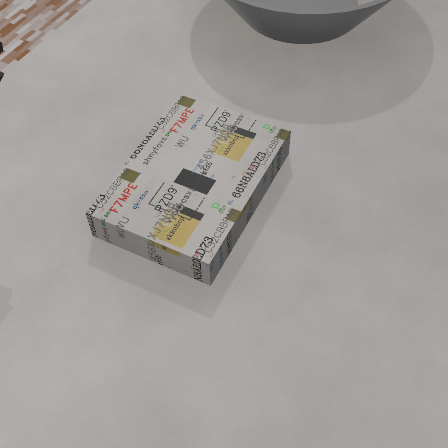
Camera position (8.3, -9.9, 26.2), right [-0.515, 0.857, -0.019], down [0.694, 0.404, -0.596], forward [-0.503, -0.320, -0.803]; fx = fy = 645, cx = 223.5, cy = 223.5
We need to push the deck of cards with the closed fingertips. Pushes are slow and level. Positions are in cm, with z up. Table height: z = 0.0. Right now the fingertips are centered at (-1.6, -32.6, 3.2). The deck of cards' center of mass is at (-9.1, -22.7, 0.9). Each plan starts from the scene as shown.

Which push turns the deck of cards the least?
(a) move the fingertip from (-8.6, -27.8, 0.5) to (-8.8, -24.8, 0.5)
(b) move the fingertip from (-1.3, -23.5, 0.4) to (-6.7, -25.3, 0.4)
(a)
